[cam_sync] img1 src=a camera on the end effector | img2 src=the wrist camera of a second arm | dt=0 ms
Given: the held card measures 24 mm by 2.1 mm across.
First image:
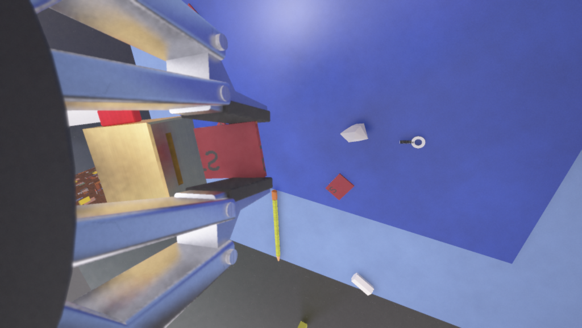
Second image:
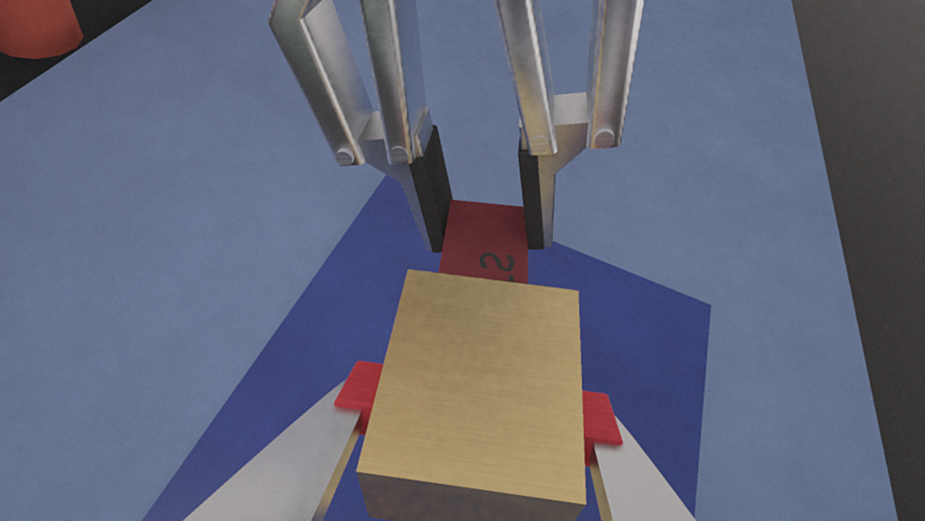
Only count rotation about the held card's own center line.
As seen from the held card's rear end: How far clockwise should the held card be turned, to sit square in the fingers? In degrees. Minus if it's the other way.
13
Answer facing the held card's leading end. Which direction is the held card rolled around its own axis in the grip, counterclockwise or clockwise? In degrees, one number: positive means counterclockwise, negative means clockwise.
-13
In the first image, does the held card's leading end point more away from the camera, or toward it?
Away
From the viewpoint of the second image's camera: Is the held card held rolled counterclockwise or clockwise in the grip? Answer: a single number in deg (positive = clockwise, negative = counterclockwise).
13
